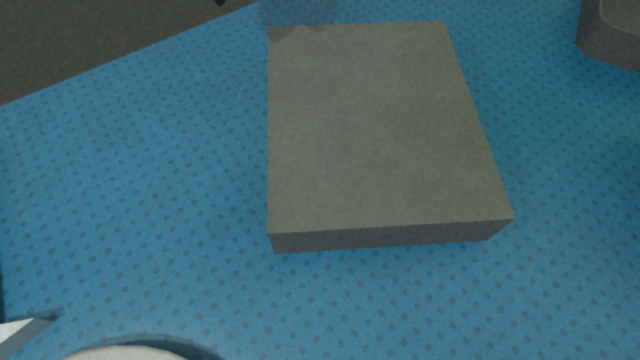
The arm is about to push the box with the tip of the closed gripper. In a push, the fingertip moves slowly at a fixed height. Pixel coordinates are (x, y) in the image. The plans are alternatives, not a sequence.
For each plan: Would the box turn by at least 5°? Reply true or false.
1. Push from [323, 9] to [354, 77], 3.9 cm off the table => false
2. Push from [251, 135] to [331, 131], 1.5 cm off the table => false
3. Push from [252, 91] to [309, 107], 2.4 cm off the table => false
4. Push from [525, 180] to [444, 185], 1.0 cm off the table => true
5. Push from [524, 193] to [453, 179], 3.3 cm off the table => true
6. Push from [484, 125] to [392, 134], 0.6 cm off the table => false
